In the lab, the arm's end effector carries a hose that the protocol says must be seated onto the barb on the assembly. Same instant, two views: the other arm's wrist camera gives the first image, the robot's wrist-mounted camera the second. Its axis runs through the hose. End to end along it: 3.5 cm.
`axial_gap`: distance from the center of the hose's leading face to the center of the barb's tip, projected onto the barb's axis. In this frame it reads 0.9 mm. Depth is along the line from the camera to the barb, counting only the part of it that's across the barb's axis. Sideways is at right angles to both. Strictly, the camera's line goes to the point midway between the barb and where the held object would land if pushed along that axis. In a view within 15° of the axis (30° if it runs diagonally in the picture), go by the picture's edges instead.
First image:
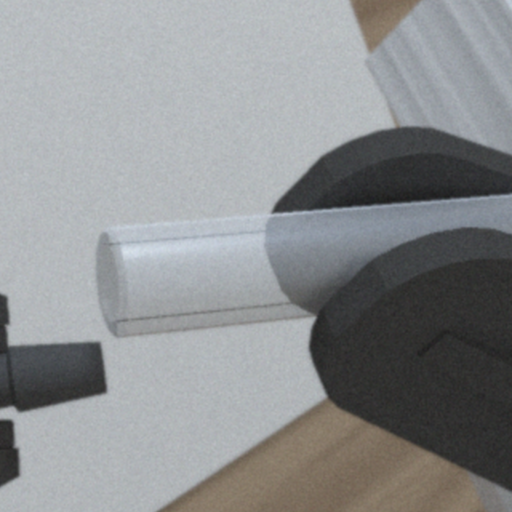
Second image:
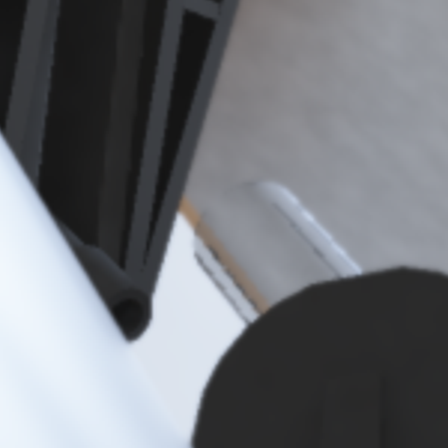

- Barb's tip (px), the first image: (103,367)
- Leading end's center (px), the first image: (108,283)
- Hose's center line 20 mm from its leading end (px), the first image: (360,259)
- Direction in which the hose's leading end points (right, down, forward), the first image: [-0.95, 0.11, -0.30]
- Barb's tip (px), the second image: (125,317)
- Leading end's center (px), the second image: (244,229)
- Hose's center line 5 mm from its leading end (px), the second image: (276,267)
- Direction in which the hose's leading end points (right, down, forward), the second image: [-0.50, -0.52, 0.69]
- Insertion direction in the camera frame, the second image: [-0.60, -0.34, 0.72]
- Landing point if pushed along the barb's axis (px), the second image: (237,225)
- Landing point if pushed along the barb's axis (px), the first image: (96,284)

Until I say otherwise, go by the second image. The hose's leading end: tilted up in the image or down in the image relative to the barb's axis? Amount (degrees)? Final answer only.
Up, 12 degrees

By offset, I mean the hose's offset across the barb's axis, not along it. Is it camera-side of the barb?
No.

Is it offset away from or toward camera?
Away

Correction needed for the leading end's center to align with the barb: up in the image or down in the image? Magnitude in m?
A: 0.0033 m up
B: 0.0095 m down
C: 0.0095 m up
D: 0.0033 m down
B

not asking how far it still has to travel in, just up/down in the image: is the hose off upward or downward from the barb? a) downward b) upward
b
